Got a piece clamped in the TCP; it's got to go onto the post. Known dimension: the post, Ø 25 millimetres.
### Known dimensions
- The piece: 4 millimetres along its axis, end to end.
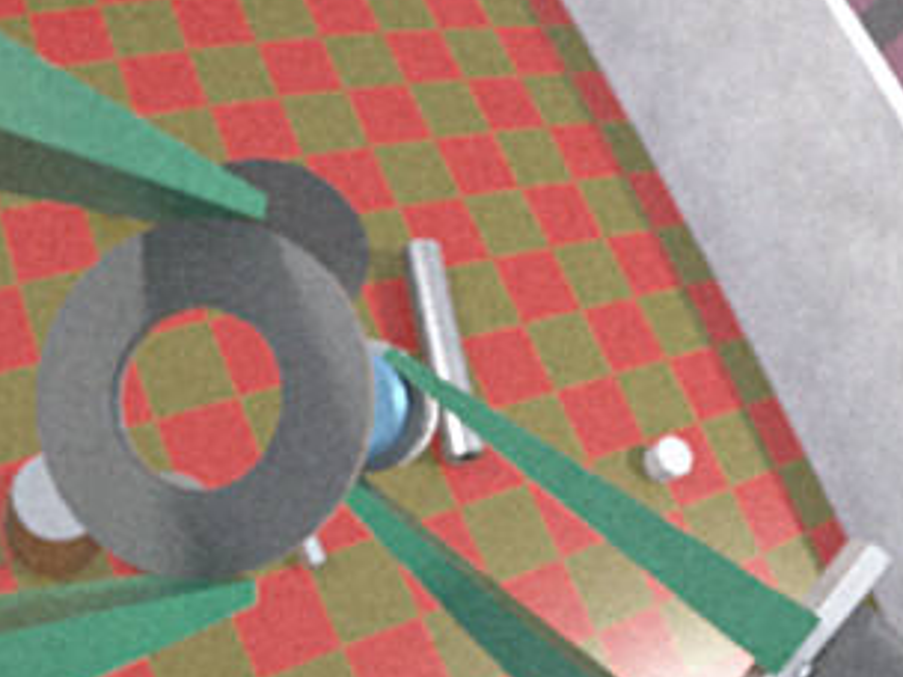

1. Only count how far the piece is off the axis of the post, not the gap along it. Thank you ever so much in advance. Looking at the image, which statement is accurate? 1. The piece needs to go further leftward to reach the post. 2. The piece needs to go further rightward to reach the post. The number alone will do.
2
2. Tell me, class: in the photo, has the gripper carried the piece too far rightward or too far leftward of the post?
It has carried it too far leftward.
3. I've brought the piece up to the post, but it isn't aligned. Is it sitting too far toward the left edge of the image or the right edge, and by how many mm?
The left edge, 10.9 mm
